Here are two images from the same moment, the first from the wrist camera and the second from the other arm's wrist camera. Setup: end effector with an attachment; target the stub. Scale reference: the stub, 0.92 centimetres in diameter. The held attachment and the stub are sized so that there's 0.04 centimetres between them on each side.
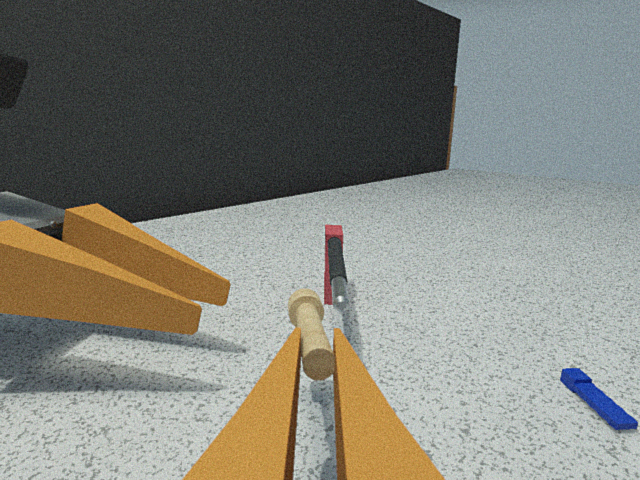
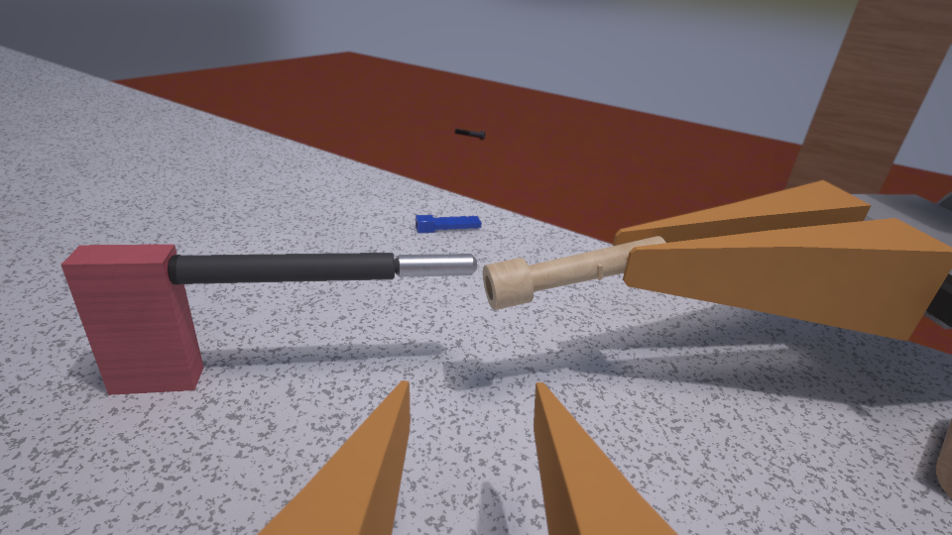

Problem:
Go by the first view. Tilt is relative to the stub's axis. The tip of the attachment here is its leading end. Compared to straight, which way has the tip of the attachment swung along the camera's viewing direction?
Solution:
Away from the camera

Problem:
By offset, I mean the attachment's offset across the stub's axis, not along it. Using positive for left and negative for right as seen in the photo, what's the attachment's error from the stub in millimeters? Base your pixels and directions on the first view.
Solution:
+19.8 mm

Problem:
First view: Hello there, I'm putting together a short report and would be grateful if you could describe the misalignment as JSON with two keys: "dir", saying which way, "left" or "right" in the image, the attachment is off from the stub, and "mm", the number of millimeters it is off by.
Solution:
{"dir": "left", "mm": 19.8}

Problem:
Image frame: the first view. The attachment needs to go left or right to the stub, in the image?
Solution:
Right

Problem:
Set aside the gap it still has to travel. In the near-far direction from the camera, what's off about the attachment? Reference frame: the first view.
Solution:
It's too near the camera.

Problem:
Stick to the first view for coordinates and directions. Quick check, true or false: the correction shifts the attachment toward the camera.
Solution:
False

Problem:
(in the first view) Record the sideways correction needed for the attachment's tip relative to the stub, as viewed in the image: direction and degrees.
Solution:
Right, 6.5°

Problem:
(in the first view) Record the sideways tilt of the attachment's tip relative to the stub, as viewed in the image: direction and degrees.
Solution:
Left, 6.5°

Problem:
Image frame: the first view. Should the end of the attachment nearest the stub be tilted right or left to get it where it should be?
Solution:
right
